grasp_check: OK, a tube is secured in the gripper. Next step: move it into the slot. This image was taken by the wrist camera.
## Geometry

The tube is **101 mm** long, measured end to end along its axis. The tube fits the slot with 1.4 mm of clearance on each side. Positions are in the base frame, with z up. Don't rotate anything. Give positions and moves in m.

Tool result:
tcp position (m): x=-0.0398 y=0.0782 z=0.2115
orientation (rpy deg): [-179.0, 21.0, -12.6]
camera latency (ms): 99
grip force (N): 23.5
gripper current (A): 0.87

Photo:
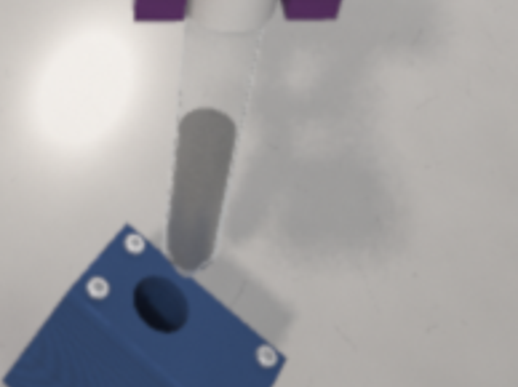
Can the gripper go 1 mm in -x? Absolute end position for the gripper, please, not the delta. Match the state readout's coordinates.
x=-0.0408 y=0.0782 z=0.2115
